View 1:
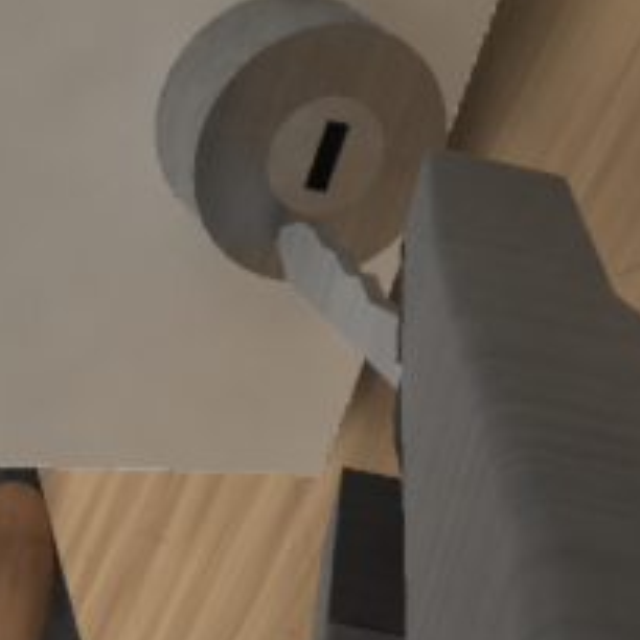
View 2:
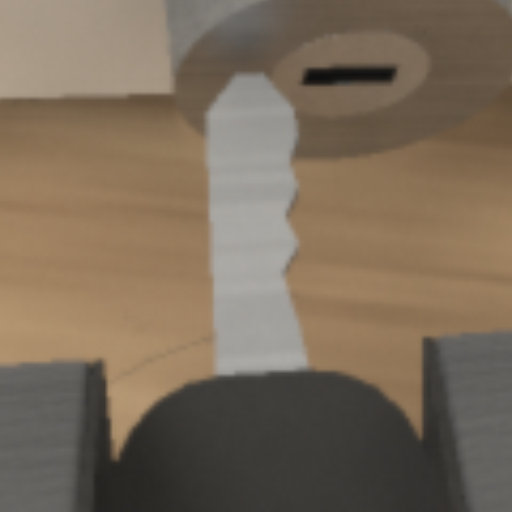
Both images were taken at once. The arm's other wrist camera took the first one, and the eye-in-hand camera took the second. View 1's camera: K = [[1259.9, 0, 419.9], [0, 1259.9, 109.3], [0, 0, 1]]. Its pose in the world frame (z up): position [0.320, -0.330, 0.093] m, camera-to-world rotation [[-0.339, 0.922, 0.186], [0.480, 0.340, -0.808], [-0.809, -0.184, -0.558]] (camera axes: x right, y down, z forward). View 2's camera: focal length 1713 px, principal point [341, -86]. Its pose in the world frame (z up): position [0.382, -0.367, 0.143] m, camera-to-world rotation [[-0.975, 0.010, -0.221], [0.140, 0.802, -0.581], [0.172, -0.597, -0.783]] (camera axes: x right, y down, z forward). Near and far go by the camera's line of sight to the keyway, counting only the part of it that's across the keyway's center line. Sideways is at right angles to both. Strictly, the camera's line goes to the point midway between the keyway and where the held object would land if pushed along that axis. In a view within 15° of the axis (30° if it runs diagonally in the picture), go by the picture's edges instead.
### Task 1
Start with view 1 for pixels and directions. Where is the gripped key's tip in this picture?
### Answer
[287, 235]
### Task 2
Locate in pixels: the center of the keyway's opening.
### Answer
[326, 156]
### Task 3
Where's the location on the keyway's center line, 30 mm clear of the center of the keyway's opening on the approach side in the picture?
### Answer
[481, 292]
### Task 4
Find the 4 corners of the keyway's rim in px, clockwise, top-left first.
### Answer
[327, 119], [350, 124], [325, 192], [303, 188]
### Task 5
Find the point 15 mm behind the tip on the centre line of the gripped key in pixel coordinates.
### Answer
[369, 312]
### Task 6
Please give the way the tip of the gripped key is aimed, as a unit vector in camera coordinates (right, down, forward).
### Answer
[-0.57, -0.40, 0.72]
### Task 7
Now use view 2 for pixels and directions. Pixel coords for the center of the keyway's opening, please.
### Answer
[349, 75]
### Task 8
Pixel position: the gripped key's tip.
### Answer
[249, 79]
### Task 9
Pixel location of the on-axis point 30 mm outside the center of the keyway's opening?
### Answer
[411, 444]
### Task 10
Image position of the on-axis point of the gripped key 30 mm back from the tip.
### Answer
[270, 480]
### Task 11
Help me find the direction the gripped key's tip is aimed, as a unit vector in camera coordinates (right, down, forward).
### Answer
[-0.07, -0.88, 0.48]
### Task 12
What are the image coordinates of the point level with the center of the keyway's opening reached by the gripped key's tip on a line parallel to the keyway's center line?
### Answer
[247, 64]
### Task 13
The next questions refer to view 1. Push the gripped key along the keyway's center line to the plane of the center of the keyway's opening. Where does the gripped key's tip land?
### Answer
[282, 230]
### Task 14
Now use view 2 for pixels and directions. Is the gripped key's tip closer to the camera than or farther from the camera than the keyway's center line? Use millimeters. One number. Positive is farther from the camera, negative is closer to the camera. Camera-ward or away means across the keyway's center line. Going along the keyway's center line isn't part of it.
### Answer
-3.9
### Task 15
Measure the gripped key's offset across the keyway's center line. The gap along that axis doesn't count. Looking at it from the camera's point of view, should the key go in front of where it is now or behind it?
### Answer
behind
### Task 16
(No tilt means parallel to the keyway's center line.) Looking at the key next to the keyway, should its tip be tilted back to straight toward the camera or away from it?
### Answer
Its tip should be tilted back away from the camera.
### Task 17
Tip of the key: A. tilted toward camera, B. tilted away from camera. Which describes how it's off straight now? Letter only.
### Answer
A
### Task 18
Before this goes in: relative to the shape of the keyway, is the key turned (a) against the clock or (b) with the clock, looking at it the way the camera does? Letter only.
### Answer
a
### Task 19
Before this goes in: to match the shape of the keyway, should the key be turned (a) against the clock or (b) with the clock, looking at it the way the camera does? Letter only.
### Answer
b
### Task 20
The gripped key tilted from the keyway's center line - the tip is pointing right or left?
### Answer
right
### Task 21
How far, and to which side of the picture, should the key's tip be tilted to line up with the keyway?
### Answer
4° to the left
